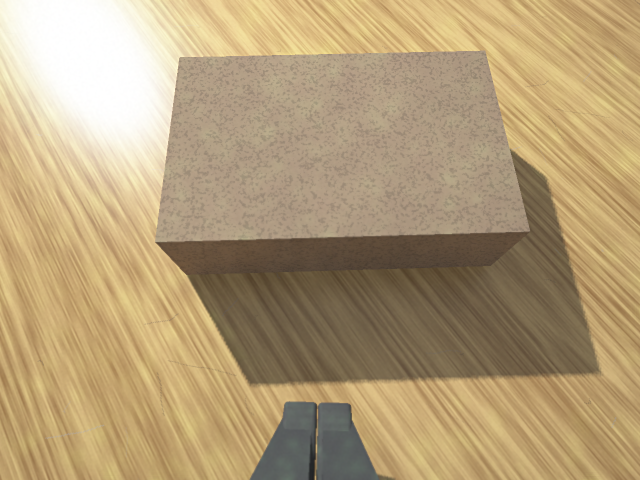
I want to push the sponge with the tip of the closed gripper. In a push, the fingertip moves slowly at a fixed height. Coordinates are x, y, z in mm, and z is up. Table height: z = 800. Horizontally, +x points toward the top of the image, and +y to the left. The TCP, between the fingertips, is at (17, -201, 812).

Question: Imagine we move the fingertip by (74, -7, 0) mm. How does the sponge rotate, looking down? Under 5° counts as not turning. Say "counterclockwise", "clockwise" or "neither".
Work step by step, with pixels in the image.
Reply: The push goes from (317, 414) to (338, 162).
In the image, it goes mostly up.
The center of mass is at (336, 162).
The push's line passes through the center of mass.
Pushing up, through the center of mass, slides it with almost no turn.
Answer: neither

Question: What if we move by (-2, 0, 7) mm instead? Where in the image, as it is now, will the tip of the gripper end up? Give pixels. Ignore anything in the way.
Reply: (317, 422)
